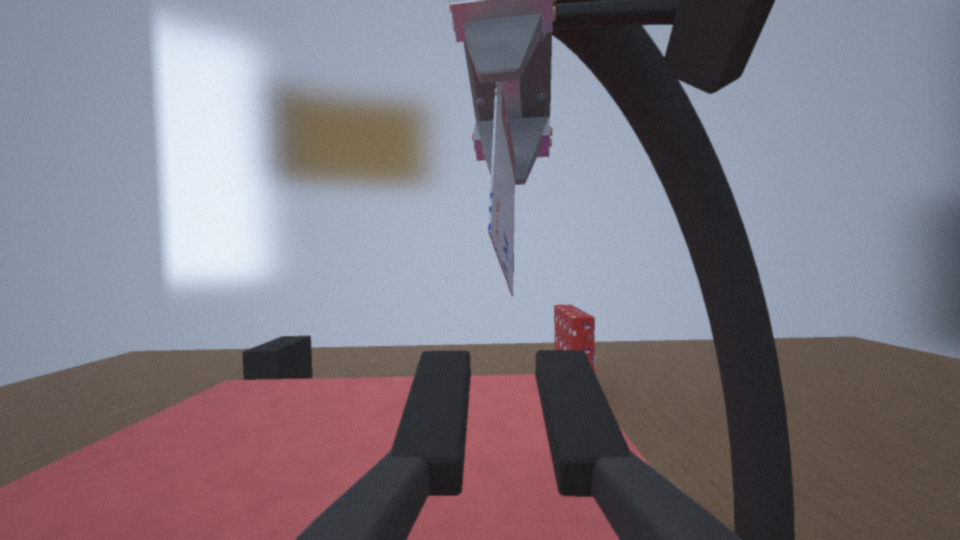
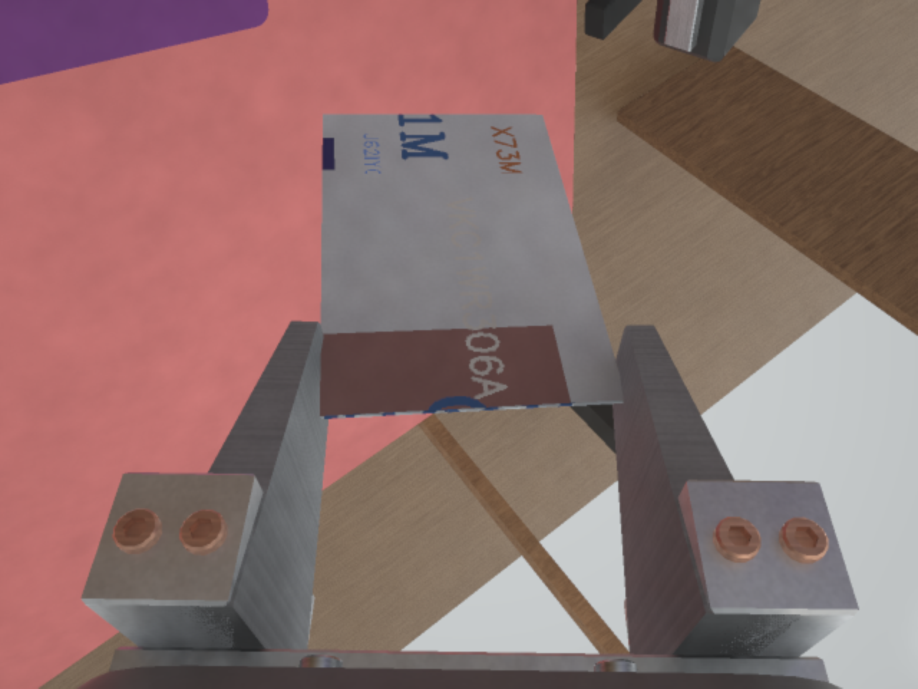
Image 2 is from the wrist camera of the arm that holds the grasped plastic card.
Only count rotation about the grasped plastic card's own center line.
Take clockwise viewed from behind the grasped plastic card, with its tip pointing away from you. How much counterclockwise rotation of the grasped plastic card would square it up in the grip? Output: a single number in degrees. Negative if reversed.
5
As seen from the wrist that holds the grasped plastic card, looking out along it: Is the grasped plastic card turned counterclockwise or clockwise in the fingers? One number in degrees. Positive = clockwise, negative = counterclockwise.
5
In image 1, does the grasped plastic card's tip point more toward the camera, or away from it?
toward
